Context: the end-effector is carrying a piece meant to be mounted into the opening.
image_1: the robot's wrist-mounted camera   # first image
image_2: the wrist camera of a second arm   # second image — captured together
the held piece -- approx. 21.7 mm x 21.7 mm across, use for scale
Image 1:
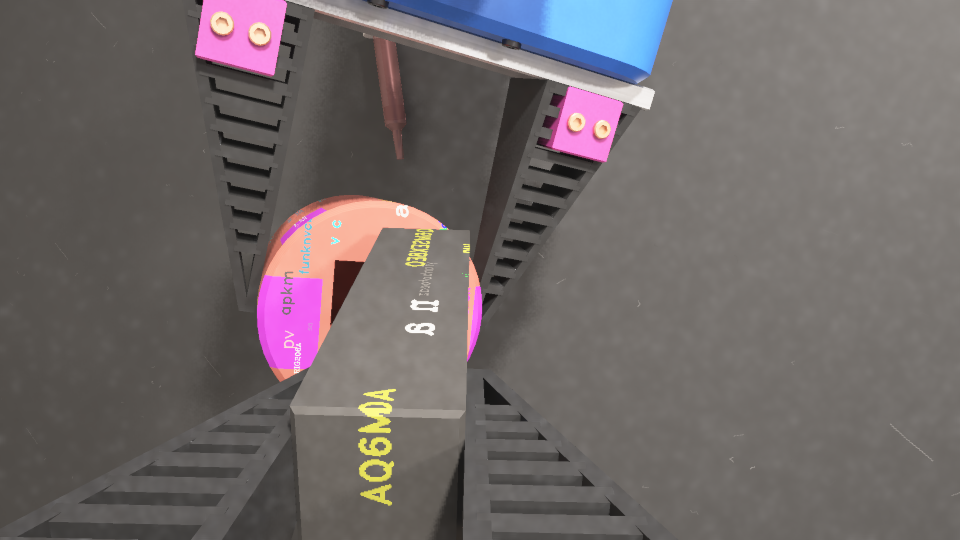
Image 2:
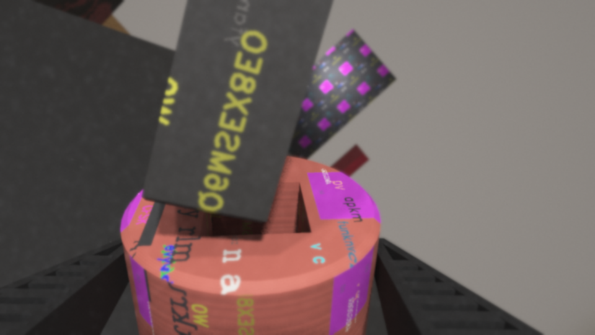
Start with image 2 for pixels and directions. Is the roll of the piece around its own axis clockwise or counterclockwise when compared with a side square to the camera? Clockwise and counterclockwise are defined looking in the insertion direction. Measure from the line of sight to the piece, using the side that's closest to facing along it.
Counterclockwise
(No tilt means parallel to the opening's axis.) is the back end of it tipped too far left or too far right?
right
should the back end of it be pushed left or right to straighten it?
left
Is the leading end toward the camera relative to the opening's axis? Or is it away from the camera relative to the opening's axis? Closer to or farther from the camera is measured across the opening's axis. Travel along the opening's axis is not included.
Toward
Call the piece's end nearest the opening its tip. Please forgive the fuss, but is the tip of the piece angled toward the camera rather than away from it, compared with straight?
Yes
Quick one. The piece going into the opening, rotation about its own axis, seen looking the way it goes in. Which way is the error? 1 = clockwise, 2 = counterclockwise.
2
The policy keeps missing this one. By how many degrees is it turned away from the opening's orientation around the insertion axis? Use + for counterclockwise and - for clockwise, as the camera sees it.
6°
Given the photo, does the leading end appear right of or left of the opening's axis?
Left
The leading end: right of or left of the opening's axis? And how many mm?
11 mm left
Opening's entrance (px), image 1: (376, 306)
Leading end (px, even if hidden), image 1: (426, 269)
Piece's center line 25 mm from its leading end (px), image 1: (418, 304)
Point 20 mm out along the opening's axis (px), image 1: (390, 322)
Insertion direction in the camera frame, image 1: [-0.32, -0.14, 0.94]
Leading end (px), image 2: (204, 193)
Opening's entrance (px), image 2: (255, 206)
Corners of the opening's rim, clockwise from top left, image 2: (209, 184), (299, 182), (311, 232), (199, 236)
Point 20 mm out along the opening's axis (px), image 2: (254, 125)
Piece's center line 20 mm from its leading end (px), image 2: (230, 94)
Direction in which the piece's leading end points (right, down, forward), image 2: [-0.29, 0.94, 0.20]
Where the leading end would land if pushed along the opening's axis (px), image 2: (207, 236)
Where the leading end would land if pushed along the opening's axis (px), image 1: (417, 264)
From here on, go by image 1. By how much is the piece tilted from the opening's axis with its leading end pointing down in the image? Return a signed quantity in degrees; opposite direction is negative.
-10
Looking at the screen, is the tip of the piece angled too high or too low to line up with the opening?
Too high
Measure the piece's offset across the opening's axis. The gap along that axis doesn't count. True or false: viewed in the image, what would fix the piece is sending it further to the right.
False
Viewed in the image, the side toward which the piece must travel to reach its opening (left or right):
Left
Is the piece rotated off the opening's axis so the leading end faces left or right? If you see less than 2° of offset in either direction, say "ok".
Right
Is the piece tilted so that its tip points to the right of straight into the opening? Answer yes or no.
yes
